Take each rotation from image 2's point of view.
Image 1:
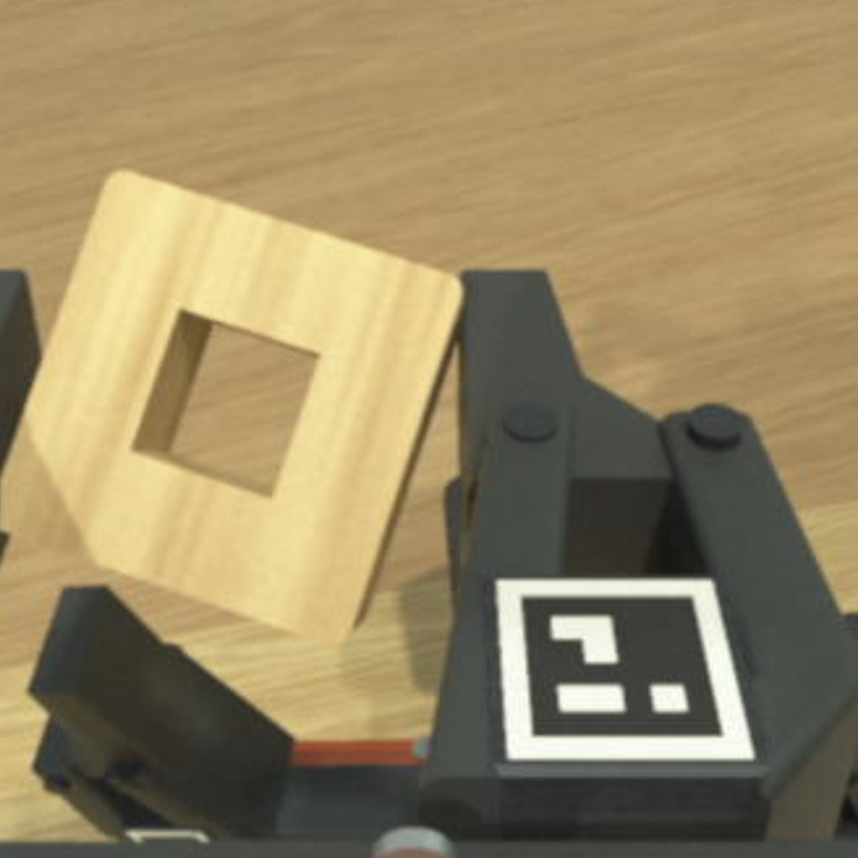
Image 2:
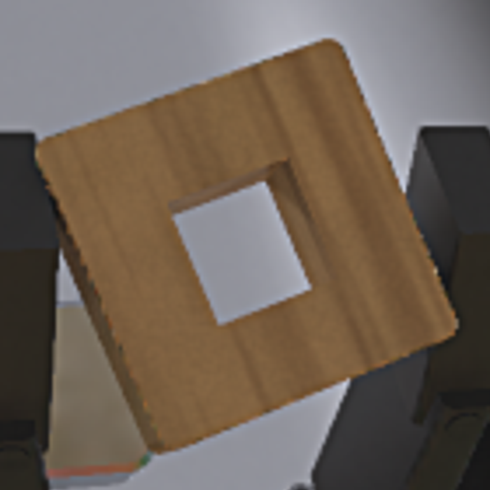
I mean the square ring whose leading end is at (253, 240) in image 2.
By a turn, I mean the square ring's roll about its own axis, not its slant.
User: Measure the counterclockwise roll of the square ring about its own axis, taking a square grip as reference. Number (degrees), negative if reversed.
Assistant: 18
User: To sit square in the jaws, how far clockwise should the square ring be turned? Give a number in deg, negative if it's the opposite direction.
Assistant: 18
